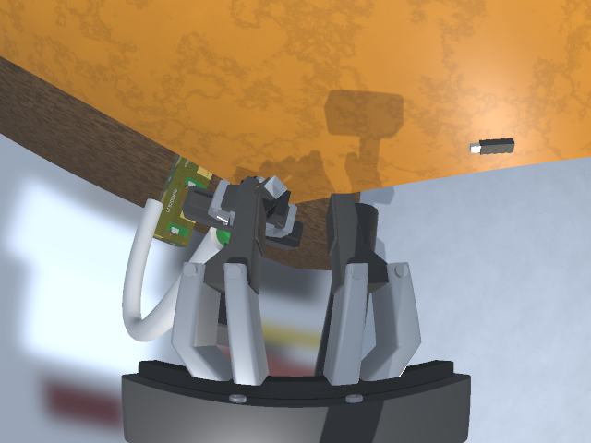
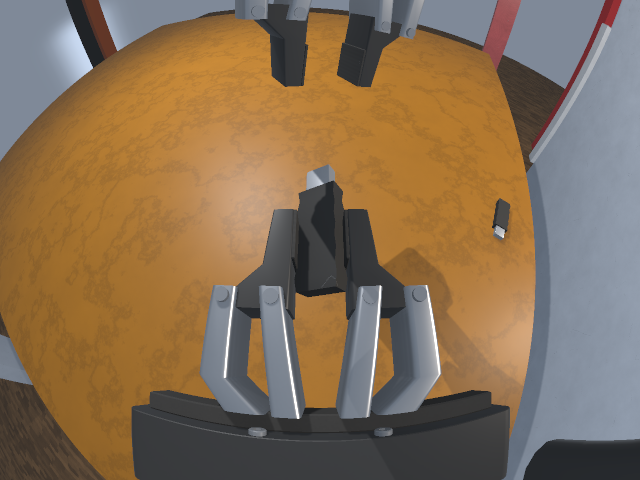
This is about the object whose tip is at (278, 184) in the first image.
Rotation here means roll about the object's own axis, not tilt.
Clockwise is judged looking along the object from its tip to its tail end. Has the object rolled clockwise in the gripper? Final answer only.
Yes
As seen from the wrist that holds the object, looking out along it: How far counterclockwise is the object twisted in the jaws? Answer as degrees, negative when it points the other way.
30.1
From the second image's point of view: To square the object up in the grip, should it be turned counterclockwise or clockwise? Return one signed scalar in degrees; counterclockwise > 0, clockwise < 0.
-30.1
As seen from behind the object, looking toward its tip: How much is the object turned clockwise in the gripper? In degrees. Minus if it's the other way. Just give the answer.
-30.1
